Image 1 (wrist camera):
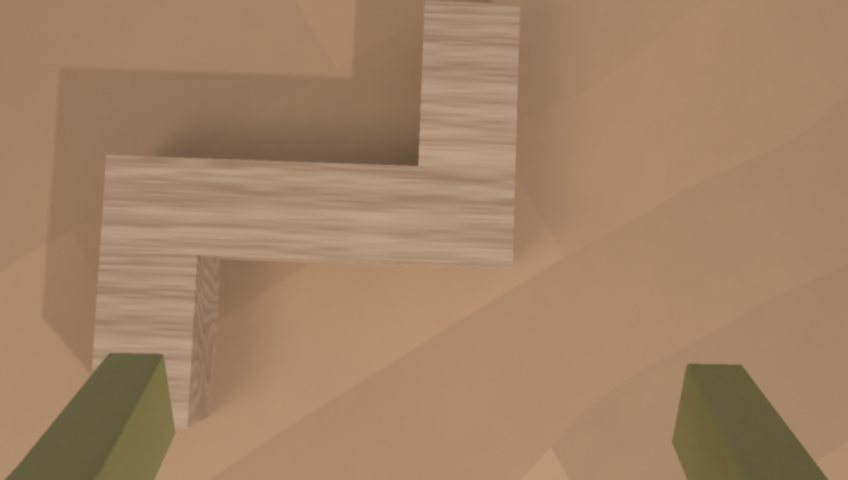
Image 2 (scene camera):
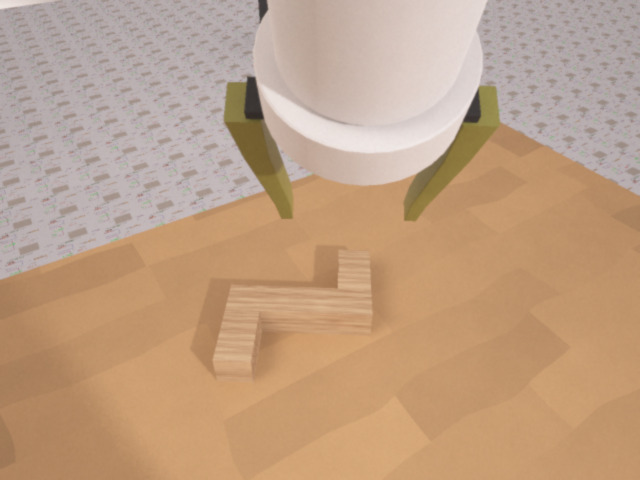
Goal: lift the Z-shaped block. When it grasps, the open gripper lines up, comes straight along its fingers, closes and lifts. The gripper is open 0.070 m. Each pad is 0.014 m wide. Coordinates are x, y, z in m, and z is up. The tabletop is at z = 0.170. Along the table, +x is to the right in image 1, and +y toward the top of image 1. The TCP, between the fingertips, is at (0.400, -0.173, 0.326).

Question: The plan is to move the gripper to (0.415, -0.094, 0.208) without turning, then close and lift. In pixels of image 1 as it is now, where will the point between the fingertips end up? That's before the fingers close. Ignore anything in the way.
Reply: (476, 75)

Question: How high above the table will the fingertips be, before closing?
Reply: 0.038 m

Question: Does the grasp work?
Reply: No

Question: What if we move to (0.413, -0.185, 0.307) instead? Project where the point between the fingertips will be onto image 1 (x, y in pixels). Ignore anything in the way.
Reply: (505, 460)

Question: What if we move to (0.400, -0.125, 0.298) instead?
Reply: (424, 103)
